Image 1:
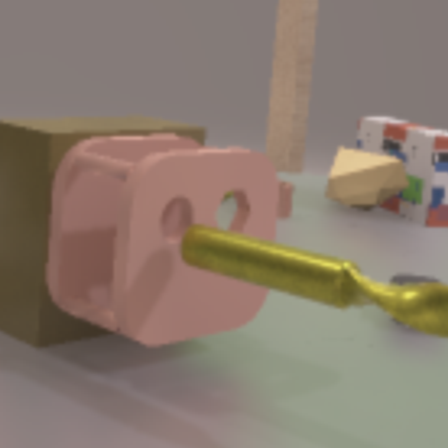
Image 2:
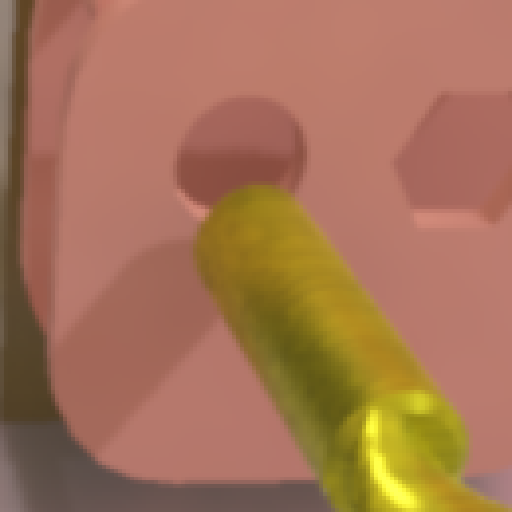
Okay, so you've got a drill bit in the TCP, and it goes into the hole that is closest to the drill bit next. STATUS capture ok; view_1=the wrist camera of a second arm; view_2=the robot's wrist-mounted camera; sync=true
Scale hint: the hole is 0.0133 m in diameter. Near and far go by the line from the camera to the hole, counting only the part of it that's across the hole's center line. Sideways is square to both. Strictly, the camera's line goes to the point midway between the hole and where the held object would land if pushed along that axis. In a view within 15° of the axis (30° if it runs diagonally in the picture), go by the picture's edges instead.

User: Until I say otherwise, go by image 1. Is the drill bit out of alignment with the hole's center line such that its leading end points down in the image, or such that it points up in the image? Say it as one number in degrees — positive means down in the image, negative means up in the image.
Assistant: +1.3
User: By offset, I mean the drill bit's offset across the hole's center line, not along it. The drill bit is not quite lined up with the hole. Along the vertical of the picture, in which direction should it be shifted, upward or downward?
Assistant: Upward
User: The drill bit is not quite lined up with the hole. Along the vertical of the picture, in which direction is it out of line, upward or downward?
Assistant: Downward
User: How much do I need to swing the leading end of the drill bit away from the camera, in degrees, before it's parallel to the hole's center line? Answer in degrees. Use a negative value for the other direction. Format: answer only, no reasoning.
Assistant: +2.3
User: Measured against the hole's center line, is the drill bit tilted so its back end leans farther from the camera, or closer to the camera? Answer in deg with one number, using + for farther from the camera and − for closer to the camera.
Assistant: +2.3
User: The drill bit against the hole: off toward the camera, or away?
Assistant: away
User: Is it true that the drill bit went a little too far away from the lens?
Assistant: Yes
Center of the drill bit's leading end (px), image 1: [191, 244]
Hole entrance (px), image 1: [177, 219]
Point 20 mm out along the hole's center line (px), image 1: [232, 234]
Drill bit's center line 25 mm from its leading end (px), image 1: [265, 263]
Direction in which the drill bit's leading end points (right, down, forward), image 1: [-0.65, -0.11, 0.75]
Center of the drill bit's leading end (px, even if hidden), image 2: [249, 240]
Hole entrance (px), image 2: [241, 163]
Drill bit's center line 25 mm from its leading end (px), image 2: [315, 340]
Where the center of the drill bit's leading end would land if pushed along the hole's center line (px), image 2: [238, 220]
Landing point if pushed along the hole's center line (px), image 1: [176, 239]
